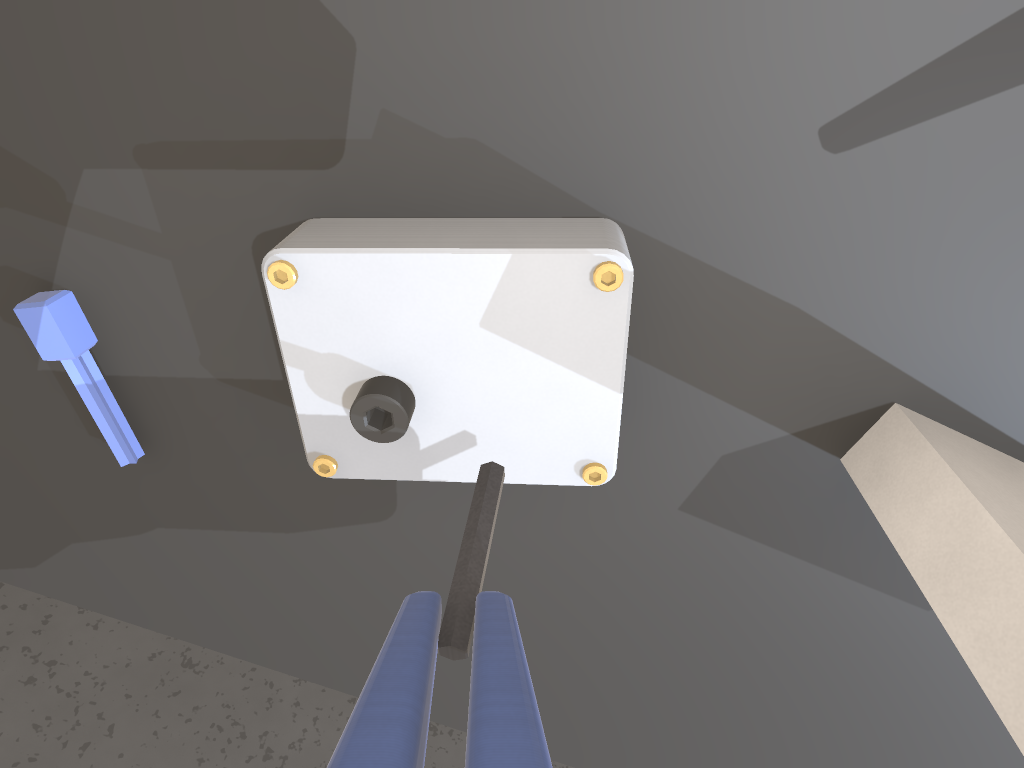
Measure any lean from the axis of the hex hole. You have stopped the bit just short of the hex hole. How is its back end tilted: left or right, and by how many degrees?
Left, 2.0°
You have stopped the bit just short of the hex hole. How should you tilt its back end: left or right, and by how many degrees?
Right, 2.0°
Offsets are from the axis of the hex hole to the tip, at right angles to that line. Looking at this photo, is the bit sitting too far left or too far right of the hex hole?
It's sitting too far right.
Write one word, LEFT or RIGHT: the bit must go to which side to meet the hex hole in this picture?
LEFT
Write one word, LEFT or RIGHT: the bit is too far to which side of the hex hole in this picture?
RIGHT
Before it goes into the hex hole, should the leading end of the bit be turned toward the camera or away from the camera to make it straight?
away
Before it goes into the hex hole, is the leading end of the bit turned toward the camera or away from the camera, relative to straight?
toward
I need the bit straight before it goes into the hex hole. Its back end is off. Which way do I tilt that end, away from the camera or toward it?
Toward the camera.
